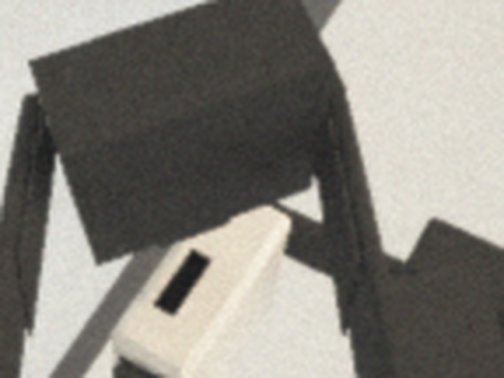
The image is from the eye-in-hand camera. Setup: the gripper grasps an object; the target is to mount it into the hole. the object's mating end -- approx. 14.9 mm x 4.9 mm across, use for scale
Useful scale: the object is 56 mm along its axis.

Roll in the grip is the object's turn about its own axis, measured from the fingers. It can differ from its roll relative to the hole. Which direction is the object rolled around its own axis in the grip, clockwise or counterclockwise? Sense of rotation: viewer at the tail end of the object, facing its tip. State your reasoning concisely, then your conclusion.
Across its tip, its midline runs from [156, 238] to [225, 213]
Square in the fingers, that would run from [153, 227] to [228, 225]
So it's rolled about 20° counterclockwise
Answer: Counterclockwise

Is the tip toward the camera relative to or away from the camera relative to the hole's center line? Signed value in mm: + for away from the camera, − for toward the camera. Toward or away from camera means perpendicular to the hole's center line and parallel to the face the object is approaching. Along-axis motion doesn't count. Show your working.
Tip at [191, 226], hole at [182, 282]
Gap along the axis ≈ 12.3 mm
Pushed straight in, it lands at [189, 255]
Its miss has a component of 27.1 px away from the camera
Scale that way ≈ 4.49 px/mm
Offset = 27.1 / 4.49 = 6.0 mm
Answer: 6.0

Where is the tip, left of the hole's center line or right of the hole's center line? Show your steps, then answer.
Tip at [191, 226], hole at [182, 282]
Gap along the axis ≈ 12.3 mm
Pushed straight in, it lands at [189, 255]
Its miss has a component of 6.1 px right
Scale that way ≈ 5.0 px/mm
Offset = 6.1 / 5.0 = 1.2 mm
Answer: Right

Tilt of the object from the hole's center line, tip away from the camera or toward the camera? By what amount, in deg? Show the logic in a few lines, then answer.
Tip at [191, 226]
50 mm back along its center line: [181, 85]
If it were straight, that would be at [197, 62]
The difference has a component of 23.1 px toward the camera
At about 5.47 px/mm, that's 23.1 / 5.47 = 4.2 mm
Its tail end leans asin(4.2 / 50) = 5° that way, so its tip points away from the camera
Answer: Away, 5°

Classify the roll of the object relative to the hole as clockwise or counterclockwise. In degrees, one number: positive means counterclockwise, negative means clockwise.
-37

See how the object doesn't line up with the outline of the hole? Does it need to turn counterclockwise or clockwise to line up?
counterclockwise

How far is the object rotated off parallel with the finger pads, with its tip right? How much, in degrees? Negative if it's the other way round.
2

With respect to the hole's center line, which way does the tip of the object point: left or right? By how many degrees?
Right, 2°
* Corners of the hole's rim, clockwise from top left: [192, 247], [213, 259], [173, 318], [151, 305]
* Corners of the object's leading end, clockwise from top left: [151, 228], [221, 203], [230, 224], [160, 249]
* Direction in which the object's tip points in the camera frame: [0.07, 0.44, 0.90]
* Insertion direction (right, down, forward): [0.03, 0.51, 0.86]
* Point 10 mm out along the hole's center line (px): [183, 259]
